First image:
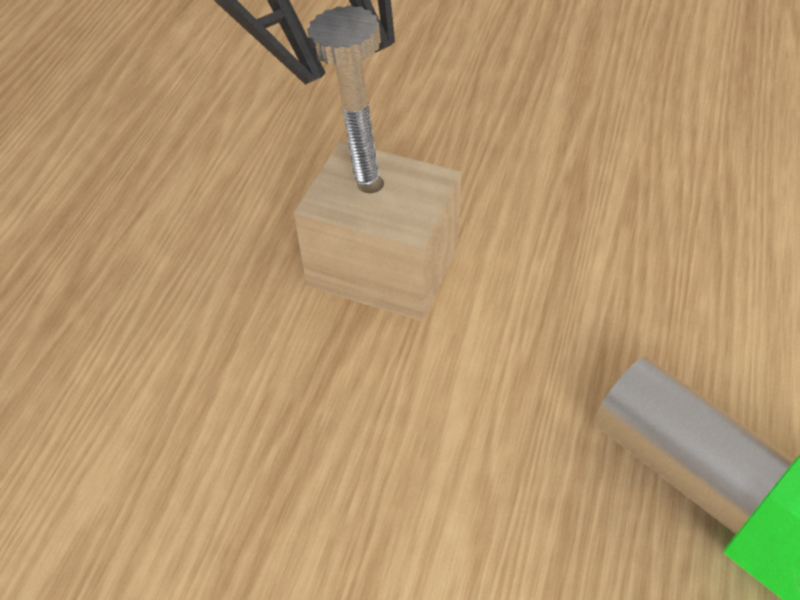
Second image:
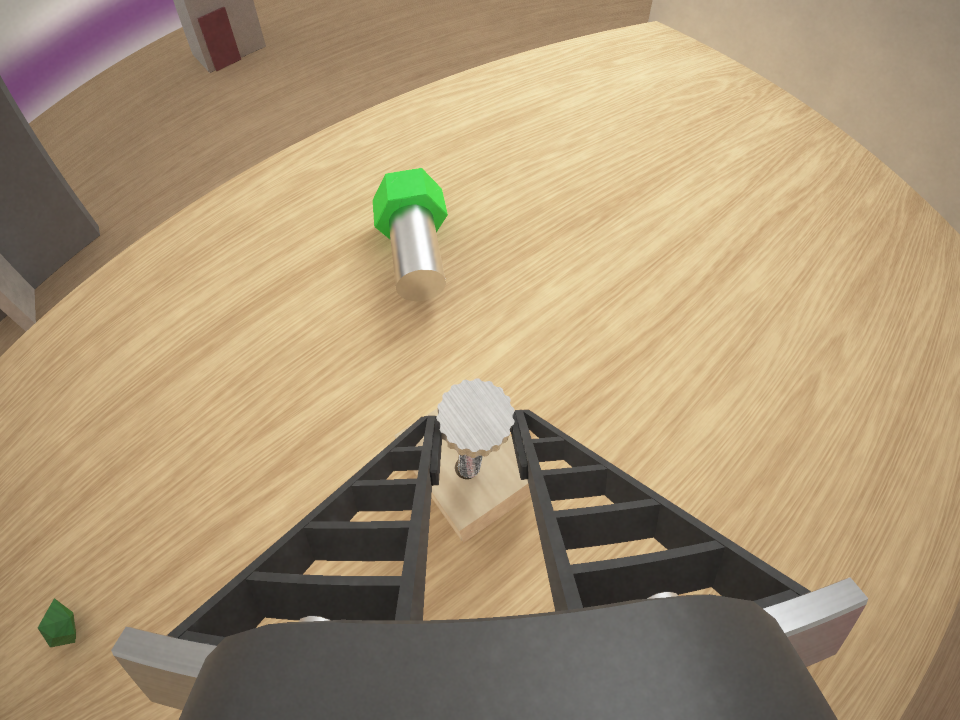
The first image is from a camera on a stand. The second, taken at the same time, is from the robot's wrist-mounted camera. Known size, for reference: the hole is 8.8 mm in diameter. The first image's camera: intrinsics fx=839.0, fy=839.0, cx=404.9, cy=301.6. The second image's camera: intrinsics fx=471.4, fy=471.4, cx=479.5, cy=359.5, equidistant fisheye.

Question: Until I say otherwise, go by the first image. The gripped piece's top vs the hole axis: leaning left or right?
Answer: Left
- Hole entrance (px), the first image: (370, 183)
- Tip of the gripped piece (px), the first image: (366, 176)
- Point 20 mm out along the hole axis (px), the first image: (367, 135)
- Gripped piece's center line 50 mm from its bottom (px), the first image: (345, 43)
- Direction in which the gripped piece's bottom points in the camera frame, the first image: [0.08, 0.60, 0.79]
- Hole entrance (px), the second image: (466, 467)
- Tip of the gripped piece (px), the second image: (468, 467)
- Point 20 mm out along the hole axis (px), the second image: (465, 450)
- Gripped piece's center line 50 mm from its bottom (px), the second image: (474, 421)
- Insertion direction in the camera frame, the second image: [0.00, 0.48, 0.88]
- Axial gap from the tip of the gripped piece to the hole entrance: 3 mm
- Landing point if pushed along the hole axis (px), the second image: (469, 469)
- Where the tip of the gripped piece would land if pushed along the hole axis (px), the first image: (367, 183)
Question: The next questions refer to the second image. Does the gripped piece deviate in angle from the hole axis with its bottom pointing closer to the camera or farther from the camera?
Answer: Farther
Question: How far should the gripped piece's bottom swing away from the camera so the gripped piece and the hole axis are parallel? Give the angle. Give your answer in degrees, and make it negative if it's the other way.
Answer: -2.2
